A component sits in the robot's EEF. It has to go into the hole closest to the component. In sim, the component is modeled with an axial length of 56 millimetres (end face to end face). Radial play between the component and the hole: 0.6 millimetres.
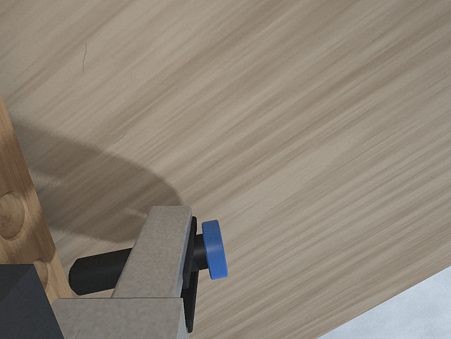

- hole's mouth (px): [39, 279]
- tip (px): [75, 277]
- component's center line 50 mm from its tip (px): [207, 250]
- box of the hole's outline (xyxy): [27, 259, 50, 301]
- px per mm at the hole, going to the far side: 1.5
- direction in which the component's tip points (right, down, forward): [-0.98, 0.18, -0.08]
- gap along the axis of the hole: 12 mm
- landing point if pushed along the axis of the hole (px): [40, 281]
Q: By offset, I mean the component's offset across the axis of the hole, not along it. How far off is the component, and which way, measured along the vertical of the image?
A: 1 mm toward the bottom
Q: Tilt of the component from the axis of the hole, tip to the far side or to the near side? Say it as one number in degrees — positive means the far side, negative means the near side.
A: 5
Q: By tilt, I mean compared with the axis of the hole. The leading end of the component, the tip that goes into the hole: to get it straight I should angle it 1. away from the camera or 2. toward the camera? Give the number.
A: 2
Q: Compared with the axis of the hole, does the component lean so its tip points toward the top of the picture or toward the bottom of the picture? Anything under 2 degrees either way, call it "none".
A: down
